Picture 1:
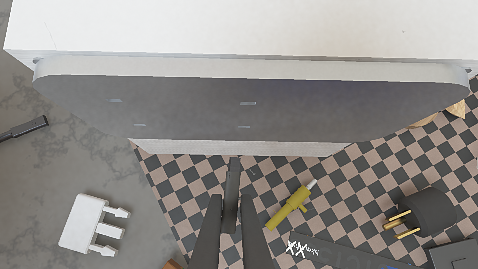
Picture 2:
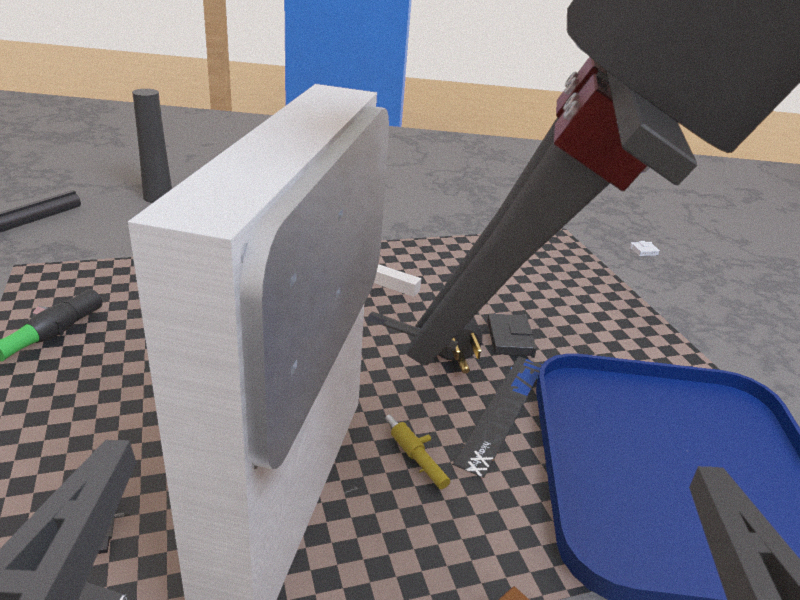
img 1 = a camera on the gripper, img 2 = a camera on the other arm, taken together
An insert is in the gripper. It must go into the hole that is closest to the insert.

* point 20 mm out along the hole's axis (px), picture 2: [391, 302]
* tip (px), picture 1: [235, 157]
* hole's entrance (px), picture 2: [337, 293]
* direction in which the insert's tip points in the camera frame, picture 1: [0.10, -0.99, 0.11]
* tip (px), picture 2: [369, 315]
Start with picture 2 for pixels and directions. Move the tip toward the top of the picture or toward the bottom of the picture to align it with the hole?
up
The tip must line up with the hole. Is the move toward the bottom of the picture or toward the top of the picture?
up
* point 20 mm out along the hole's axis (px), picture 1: [243, 171]
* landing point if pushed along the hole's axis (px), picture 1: [235, 128]
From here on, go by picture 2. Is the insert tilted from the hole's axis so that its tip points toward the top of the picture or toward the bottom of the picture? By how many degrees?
up, 9°
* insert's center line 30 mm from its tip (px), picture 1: [228, 226]
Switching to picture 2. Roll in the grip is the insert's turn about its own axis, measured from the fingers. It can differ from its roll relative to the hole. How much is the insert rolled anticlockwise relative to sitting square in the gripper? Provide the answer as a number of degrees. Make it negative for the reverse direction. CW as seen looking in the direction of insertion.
-18
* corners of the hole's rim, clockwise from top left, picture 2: [340, 286], [339, 293], [335, 300], [335, 293]
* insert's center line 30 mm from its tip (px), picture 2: [448, 343]
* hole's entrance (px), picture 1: [244, 126]
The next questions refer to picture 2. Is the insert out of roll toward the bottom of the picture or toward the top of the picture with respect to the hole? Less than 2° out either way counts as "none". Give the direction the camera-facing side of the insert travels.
up
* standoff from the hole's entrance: 13 mm
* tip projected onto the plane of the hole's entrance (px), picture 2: [334, 309]
